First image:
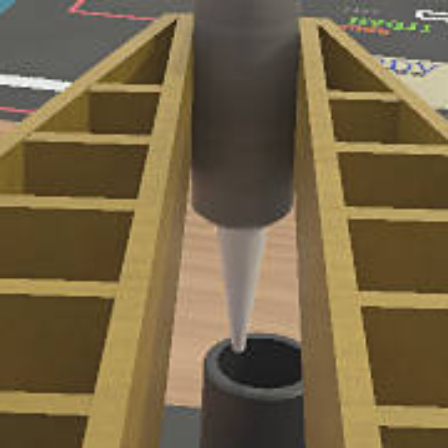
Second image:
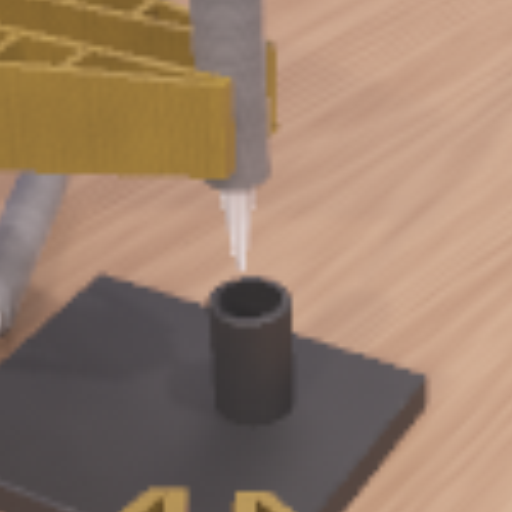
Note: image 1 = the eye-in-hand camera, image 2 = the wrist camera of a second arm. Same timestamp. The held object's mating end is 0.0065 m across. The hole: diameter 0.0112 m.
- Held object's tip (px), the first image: (238, 349)
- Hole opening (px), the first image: (263, 362)
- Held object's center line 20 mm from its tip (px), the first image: (242, 193)
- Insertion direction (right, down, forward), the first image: [-0.05, 0.96, 0.29]
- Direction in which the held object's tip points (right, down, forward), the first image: [-0.02, 0.95, 0.30]
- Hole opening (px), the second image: (249, 298)
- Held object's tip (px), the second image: (241, 268)
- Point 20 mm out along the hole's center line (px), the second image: (244, 200)
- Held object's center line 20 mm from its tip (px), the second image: (235, 167)
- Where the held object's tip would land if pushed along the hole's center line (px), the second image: (242, 285)
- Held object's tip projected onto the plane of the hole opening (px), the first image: (237, 375)

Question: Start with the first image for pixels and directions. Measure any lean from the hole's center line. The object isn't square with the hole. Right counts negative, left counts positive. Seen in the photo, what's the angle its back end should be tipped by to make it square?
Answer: -2°

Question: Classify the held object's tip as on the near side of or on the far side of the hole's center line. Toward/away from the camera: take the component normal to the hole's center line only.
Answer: Near side

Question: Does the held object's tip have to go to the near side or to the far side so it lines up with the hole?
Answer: Far side
